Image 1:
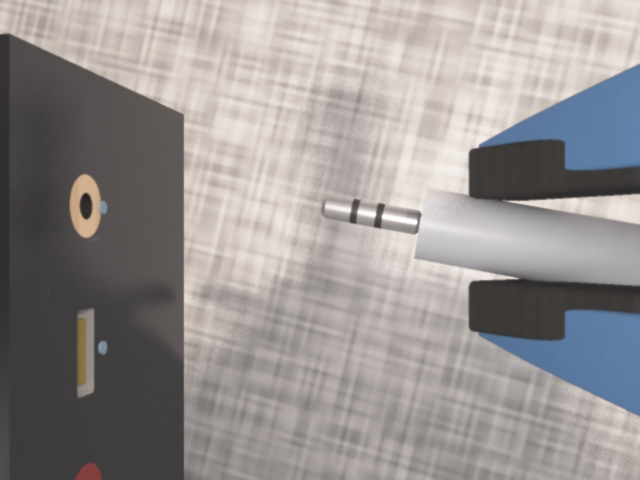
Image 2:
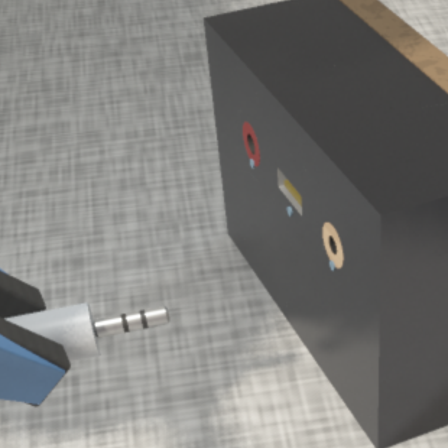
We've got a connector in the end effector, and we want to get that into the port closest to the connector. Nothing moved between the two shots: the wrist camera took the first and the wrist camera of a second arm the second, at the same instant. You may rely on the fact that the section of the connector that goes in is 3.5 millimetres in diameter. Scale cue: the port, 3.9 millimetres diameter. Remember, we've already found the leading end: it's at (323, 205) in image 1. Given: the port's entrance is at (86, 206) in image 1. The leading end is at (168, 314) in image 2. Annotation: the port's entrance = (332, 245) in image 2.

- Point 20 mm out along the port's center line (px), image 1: (218, 205)
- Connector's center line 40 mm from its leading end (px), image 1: (612, 257)
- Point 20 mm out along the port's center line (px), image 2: (236, 273)
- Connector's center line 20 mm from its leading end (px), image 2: (61, 335)
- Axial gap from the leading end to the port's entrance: 34 mm
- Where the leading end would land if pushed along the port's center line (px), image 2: (333, 264)
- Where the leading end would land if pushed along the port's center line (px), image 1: (101, 207)
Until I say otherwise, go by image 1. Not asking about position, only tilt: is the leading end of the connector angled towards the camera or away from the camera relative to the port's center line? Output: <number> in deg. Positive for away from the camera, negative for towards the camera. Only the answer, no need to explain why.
-0.9
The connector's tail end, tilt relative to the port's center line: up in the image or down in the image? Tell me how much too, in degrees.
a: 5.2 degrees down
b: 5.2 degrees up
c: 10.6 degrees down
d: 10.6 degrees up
c
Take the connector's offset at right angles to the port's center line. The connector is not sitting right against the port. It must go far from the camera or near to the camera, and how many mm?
Near to the camera, by 5 mm.
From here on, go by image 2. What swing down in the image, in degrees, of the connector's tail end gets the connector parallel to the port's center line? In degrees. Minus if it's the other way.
5.4
